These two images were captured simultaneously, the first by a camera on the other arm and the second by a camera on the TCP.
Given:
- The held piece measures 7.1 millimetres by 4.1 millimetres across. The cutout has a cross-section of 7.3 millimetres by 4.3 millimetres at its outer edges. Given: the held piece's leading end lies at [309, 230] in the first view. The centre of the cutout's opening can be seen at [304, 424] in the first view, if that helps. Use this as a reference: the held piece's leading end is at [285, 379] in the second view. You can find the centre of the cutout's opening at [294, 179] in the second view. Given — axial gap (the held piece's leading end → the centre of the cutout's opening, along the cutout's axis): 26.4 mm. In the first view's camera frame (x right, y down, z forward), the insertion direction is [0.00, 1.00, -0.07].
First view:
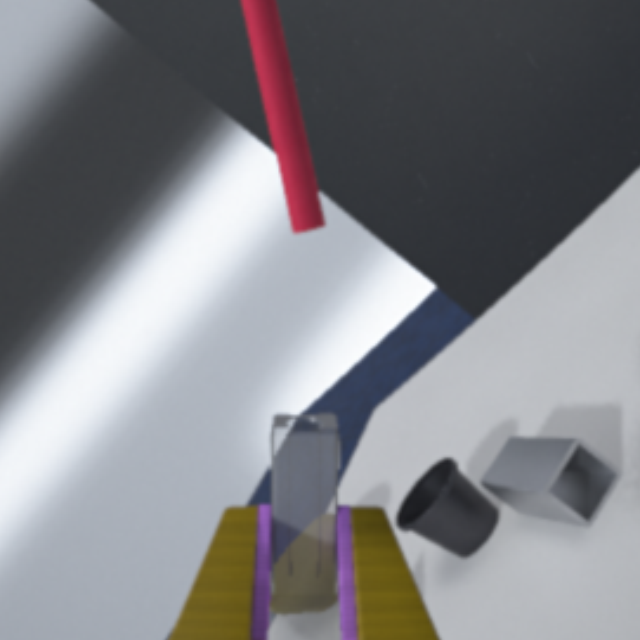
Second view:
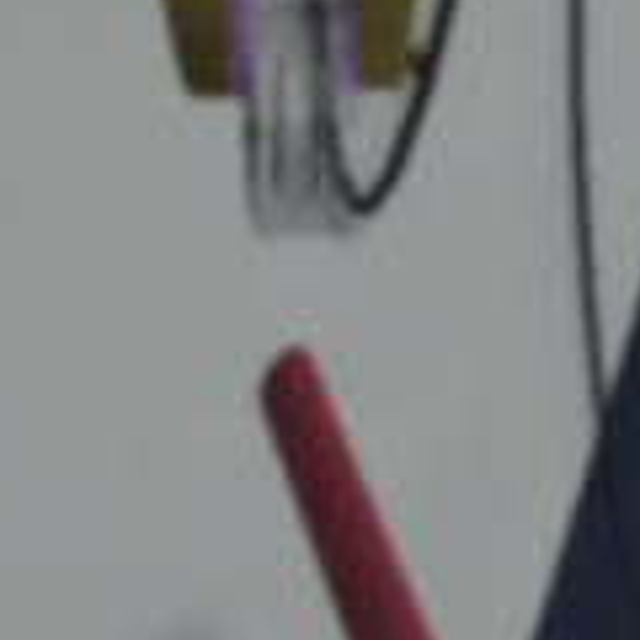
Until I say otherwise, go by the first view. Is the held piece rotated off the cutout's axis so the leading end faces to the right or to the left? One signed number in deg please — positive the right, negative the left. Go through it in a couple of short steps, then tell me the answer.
Leading end at [309, 230]
30 mm back along its center line: [263, 22]
If it were straight, that would be at [309, 17]
The difference has a component of 46.0 px to the left
At about 7.03 px/mm, that's 46.0 / 7.03 = 6.5 mm
Its back end leans asin(6.5 / 30) = 13° that way, so its leading end points to the right
Answer: 13
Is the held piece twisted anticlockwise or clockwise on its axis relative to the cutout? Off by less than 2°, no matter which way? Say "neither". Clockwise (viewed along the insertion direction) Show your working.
Across its leading end, its midline runs from [297, 233] to [322, 227]
Matched to the cutout, that would run from [295, 233] to [324, 227]
So it's rolled about 26° clockwise
Answer: Clockwise
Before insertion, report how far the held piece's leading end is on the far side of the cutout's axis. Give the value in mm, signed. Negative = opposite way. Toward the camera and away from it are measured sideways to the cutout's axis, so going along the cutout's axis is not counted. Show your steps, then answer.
The first view: leading end at [309, 230], cutout at [304, 424]
The second view: leading end at [285, 379], cutout at [294, 179]
Let g be the gap along the axis, d the offset away from the first view's camera, and s the offset to the right in the first view
s ≈ 0.7 mm
In the first view it looks 26.7 mm out along the axis: 0.97 g + 0.25 d = 26.7
In the second view it looks 16.2 mm out along the axis: 0.46 g + 0.88 d + 0.08 s = 16.2
Solving: g = 26.3 mm, d = 4.6 mm
Answer: 4.6
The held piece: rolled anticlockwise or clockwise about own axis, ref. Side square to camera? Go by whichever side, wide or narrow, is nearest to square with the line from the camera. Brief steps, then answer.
Across its leading end, its midline runs from [297, 233] to [322, 227]
Square to the camera, that would run from [295, 233] to [324, 227]
So it's rolled about 26° clockwise
Answer: Clockwise
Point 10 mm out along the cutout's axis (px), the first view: [304, 352]
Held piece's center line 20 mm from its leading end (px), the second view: [341, 524]
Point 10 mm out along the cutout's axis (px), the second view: [293, 232]
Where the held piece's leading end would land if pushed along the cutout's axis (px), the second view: [289, 222]
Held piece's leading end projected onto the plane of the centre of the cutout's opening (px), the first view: [309, 416]
